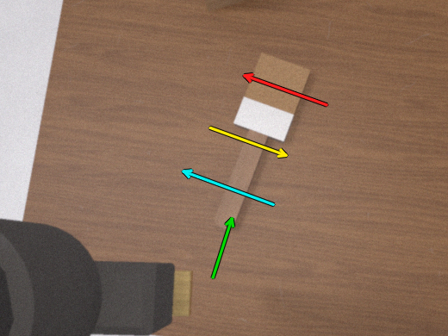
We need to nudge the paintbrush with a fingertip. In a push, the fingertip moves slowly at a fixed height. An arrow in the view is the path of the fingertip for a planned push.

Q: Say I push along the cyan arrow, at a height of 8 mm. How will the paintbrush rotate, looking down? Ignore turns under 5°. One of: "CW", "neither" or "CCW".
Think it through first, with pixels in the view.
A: The push goes from [273, 204] to [183, 171].
In the view, it goes mostly left.
The center of mass is at [261, 128].
The push's line passes below the center of mass.
Pushing left, below the center of mass, turns it clockwise.
Answer: CW
